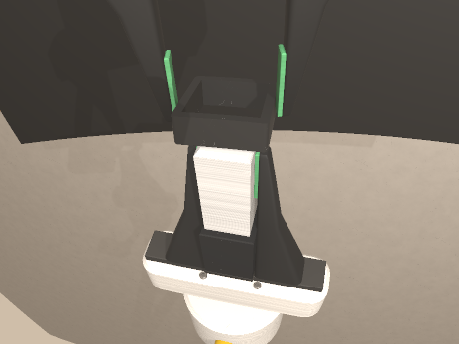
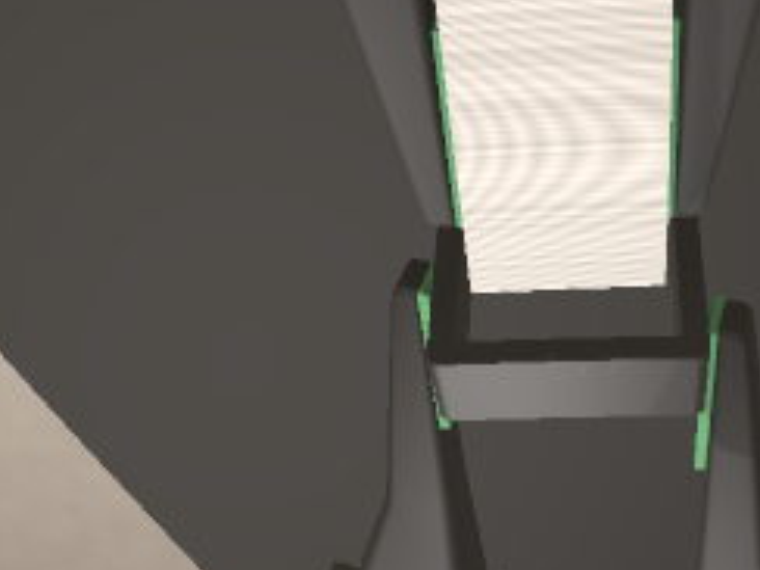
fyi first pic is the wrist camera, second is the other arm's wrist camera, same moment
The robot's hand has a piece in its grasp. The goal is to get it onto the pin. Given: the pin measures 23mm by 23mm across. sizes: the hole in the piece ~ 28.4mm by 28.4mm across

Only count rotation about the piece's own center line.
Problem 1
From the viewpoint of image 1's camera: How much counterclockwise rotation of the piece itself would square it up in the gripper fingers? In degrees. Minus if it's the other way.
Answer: 13.0
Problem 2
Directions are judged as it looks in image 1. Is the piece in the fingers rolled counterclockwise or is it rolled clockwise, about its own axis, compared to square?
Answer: clockwise
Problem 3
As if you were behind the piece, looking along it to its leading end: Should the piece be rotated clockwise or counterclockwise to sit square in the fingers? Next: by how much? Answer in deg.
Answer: counterclockwise, 13.0 degrees
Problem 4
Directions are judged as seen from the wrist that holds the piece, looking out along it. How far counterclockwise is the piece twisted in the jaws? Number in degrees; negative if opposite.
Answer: -13.0
